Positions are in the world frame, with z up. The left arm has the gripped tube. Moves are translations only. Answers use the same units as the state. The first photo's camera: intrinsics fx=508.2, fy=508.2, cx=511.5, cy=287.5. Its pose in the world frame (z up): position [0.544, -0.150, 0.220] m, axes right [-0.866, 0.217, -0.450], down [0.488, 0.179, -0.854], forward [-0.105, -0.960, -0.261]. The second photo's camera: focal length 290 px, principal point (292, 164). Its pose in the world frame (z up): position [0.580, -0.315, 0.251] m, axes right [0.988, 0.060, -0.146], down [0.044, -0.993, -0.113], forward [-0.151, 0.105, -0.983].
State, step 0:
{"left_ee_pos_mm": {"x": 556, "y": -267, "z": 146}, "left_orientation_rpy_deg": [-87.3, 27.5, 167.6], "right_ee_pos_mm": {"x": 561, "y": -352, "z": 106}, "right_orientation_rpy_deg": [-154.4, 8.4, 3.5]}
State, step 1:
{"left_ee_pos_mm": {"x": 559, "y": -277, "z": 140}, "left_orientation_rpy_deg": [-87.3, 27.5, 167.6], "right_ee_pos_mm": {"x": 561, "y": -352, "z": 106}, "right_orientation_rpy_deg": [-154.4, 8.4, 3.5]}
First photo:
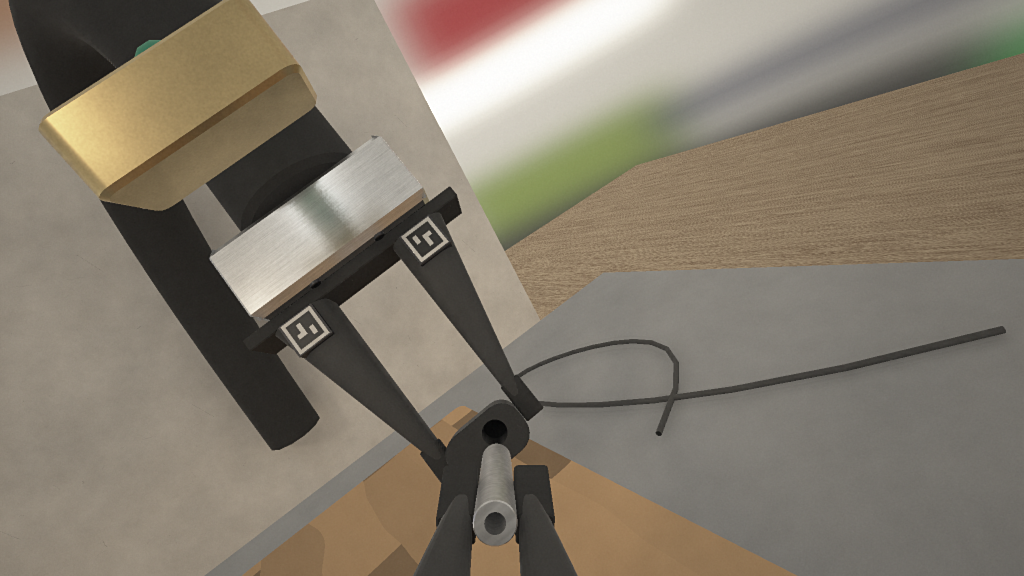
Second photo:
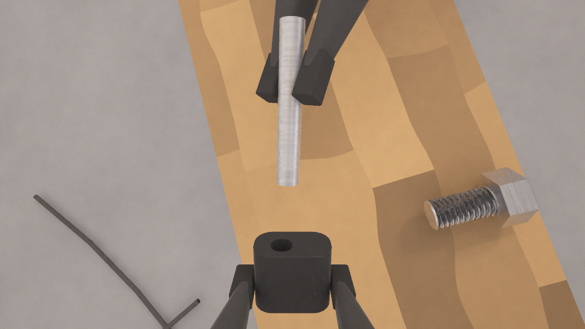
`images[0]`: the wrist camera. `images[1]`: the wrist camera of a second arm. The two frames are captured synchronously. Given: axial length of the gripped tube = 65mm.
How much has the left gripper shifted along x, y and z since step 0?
{"x": 3, "y": -10, "z": -6}
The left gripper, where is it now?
{"x": 559, "y": -277, "z": 140}
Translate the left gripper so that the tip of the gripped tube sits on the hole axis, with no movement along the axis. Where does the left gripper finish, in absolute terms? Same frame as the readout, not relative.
{"x": 557, "y": -279, "z": 145}
